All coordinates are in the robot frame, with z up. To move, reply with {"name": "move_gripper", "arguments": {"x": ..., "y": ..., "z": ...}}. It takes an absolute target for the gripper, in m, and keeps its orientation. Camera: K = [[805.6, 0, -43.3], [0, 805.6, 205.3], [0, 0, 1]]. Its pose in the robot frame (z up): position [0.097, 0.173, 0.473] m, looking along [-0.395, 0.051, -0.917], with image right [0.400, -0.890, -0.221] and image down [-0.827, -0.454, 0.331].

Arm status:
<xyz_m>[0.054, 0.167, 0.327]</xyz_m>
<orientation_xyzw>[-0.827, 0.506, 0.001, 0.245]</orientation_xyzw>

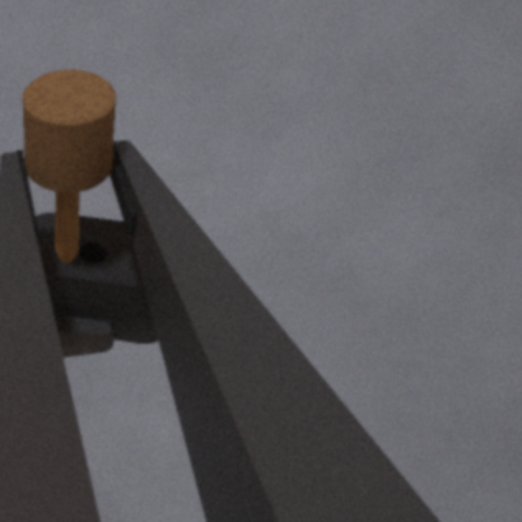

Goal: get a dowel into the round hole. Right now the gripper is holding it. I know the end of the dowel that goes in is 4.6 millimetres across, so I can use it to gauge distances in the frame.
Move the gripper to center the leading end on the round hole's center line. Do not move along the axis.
{"name": "move_gripper", "arguments": {"x": 0.057, "y": 0.163, "z": 0.325}}
